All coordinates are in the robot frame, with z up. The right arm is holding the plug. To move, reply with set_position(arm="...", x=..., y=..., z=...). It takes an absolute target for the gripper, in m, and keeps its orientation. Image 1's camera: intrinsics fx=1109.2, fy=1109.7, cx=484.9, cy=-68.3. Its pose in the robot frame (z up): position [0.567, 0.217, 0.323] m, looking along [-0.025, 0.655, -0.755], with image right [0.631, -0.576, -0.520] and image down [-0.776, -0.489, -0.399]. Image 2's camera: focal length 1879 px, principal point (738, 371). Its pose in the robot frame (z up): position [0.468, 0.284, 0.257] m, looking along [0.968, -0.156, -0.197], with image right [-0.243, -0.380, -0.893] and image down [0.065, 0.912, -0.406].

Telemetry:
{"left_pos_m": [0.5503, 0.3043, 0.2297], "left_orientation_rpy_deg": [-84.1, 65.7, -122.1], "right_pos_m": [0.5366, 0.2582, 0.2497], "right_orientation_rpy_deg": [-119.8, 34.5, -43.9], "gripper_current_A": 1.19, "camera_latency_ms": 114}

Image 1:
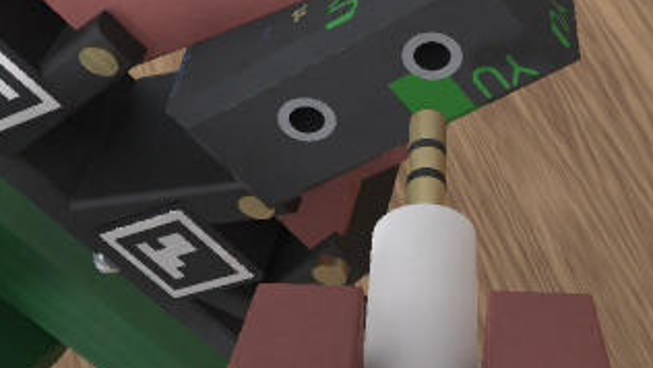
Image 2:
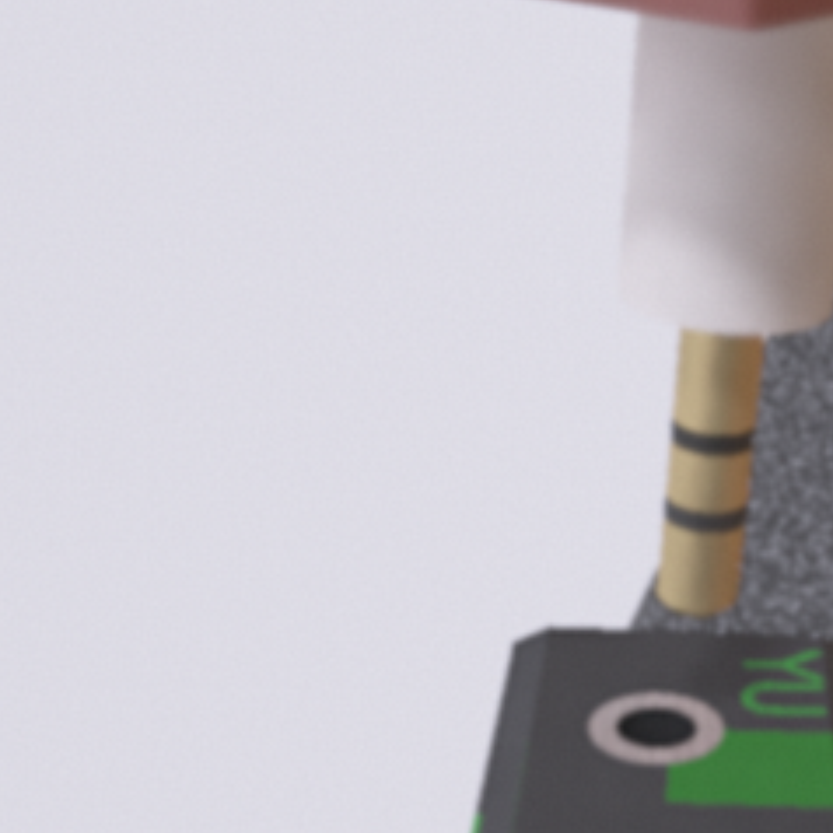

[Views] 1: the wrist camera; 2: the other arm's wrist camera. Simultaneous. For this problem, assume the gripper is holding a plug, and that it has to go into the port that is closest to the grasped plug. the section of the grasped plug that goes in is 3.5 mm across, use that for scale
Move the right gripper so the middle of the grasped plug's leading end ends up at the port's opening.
set_position(arm="right", x=0.5408, y=0.2638, z=0.2482)
